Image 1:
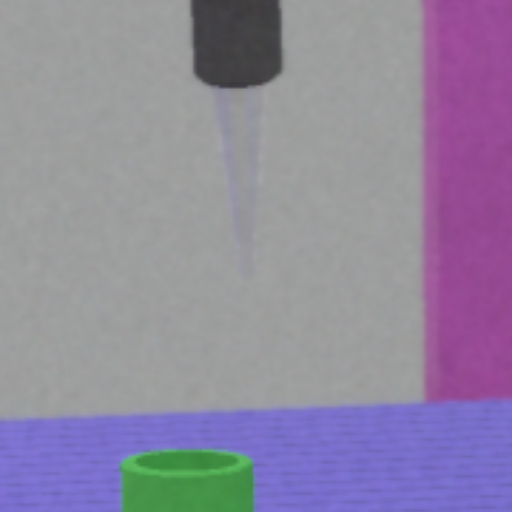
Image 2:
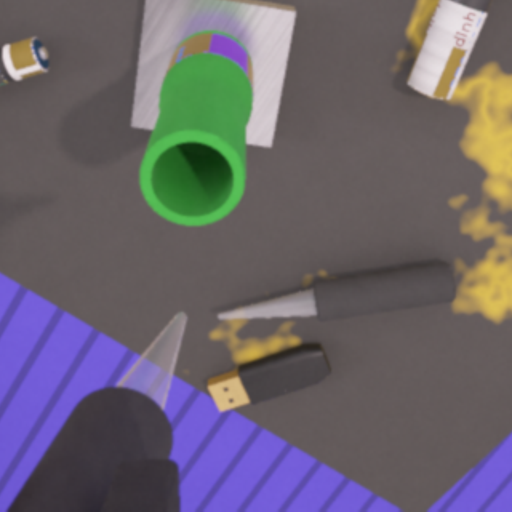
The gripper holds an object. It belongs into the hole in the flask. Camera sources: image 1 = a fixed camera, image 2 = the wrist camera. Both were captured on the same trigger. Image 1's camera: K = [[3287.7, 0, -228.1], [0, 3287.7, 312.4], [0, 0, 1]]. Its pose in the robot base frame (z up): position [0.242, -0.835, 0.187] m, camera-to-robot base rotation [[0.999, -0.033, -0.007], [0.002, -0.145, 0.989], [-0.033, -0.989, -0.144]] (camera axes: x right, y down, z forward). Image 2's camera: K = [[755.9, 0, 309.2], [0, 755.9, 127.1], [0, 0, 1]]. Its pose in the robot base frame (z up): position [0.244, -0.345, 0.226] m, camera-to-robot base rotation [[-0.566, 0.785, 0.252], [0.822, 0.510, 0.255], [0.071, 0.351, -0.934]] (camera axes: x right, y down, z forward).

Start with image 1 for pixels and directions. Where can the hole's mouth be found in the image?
(186, 461)
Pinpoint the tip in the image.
(246, 276)
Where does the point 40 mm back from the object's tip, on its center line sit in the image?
(236, 34)
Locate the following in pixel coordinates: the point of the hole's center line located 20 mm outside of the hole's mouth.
(184, 336)
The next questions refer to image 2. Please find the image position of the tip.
(181, 317)
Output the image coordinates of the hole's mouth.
(192, 179)
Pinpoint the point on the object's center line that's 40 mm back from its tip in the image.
(105, 464)
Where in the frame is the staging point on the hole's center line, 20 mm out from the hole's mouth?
(184, 227)
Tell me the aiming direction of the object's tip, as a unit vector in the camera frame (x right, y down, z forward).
[0.06, -0.20, 0.98]
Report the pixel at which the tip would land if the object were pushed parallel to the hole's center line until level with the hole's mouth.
(193, 236)
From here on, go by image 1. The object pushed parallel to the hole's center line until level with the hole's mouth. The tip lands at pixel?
(249, 450)
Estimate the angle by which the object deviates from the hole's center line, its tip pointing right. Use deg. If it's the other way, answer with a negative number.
+2
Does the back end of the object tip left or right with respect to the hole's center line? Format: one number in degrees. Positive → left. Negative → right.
+2
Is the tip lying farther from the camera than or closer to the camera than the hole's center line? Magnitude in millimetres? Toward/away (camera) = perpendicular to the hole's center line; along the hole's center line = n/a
Farther, 8.2 mm
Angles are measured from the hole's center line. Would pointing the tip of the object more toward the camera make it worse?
No
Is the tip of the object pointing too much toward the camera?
No
